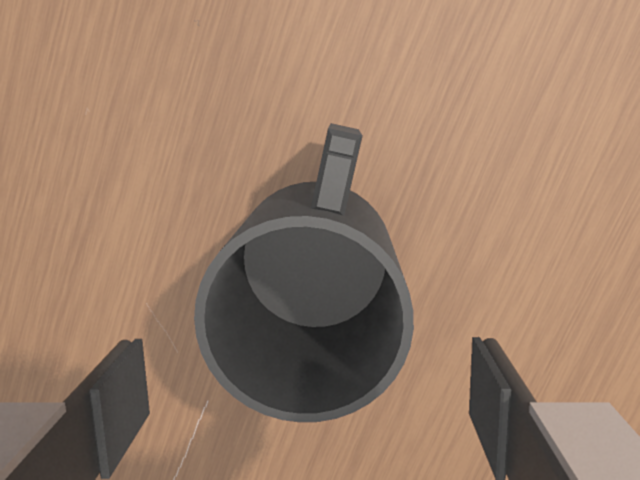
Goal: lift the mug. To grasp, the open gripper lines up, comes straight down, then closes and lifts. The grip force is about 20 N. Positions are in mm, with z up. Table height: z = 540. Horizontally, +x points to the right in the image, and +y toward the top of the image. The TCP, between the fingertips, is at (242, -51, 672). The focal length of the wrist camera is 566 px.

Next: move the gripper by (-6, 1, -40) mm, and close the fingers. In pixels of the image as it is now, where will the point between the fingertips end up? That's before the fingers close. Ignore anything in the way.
(294, 315)

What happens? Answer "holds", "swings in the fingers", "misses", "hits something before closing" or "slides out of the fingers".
misses

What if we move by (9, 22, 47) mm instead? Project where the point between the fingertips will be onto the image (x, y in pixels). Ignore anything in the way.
(345, 391)

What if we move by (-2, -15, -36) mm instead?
(305, 366)

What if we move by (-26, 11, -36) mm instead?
(231, 288)

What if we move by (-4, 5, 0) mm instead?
(291, 358)

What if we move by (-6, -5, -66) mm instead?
(301, 304)

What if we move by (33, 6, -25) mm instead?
(423, 320)

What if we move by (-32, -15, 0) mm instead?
(182, 424)
